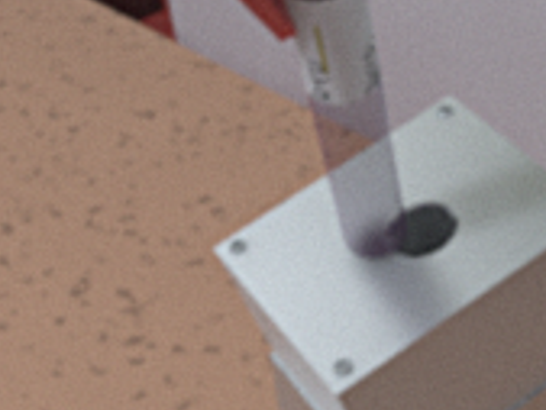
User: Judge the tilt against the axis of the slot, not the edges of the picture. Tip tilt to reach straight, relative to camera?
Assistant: 5° toward the camera.

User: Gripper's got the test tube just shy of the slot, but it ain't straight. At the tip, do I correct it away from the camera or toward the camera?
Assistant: Toward

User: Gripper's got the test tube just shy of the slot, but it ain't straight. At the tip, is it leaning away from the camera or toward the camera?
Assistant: Away

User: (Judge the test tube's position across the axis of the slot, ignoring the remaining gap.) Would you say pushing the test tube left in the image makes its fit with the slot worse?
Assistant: Yes

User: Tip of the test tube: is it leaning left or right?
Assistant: Left.

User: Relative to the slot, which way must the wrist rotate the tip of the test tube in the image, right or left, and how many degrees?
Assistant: Right, 7 degrees
